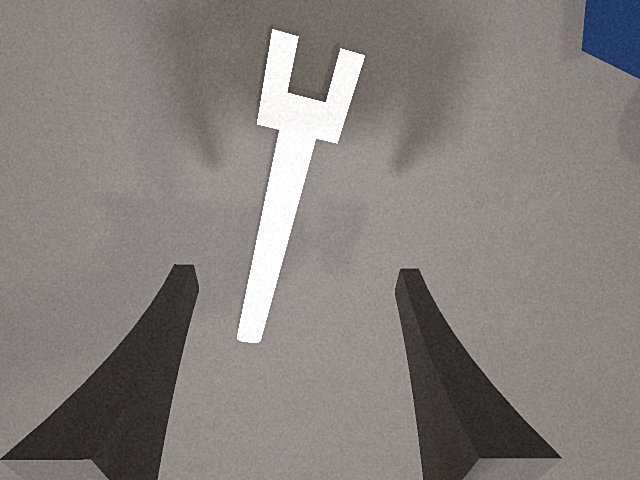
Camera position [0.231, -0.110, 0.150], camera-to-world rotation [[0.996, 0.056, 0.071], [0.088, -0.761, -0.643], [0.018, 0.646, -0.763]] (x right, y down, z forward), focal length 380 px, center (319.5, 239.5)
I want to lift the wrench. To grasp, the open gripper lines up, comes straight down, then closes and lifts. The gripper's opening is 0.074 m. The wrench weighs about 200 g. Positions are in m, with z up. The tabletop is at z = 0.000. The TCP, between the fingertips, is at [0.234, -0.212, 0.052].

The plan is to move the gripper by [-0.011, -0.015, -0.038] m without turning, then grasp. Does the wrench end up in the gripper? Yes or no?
No
